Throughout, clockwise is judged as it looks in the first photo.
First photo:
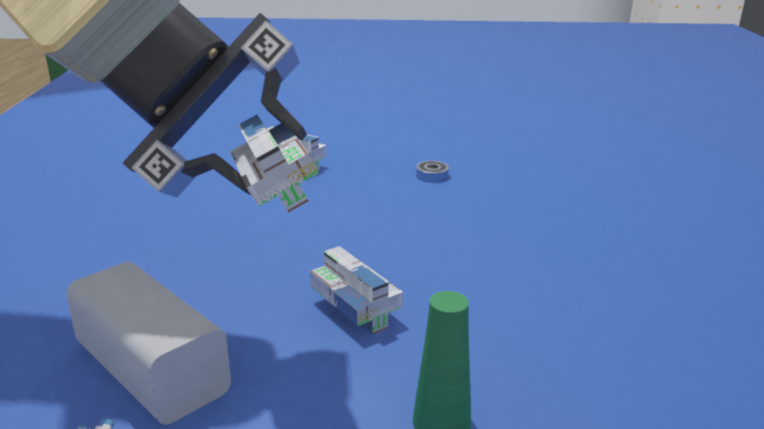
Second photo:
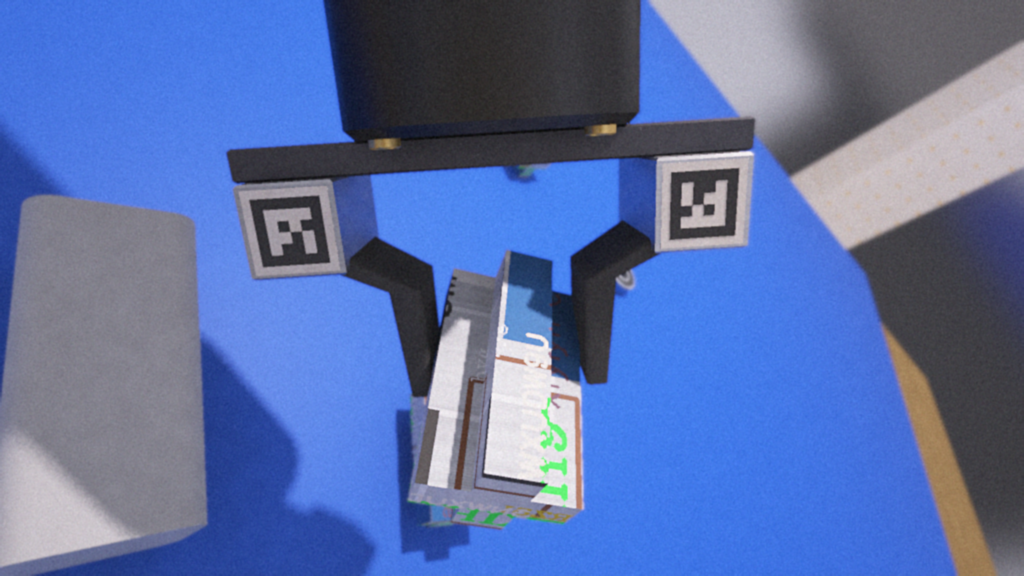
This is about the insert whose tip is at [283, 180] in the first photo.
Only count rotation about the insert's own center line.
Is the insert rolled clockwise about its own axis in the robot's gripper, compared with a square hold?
Yes
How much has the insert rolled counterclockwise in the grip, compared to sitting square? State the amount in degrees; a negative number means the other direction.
-17
